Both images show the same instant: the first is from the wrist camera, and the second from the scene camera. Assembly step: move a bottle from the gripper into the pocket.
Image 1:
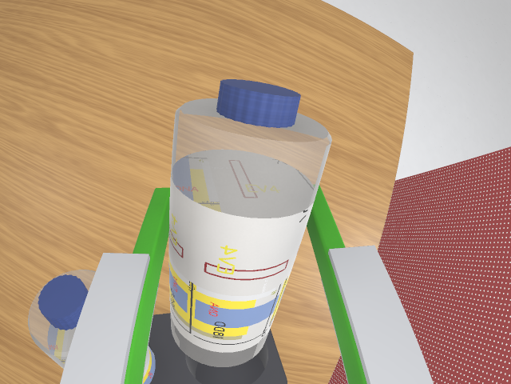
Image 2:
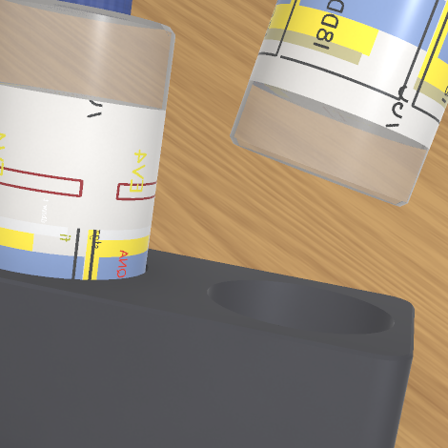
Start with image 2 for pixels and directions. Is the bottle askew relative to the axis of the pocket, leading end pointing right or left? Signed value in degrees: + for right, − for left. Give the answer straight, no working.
-11
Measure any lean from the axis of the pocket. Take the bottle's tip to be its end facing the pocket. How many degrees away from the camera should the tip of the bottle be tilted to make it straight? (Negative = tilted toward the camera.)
3°
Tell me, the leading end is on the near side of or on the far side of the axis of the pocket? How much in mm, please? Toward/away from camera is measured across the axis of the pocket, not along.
0.2 mm to the far side
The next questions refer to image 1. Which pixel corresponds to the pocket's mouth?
(226, 352)
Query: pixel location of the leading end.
(219, 327)
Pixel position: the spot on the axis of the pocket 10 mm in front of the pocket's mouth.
(225, 347)
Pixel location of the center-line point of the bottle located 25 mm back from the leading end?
(222, 304)
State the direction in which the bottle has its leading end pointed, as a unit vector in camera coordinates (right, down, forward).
[-0.17, 0.87, 0.47]
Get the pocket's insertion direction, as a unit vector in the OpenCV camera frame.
[-0.02, 0.82, 0.57]
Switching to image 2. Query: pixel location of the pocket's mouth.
(301, 304)
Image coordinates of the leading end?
(316, 175)
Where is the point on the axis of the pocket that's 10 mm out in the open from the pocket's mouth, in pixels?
(305, 277)
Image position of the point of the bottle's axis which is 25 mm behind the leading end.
(343, 104)
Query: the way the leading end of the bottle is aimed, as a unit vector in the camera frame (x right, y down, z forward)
[-0.35, 0.92, 0.15]
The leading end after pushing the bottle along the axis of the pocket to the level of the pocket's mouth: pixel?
(294, 303)
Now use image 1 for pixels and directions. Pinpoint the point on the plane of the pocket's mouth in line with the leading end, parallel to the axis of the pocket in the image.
(223, 353)
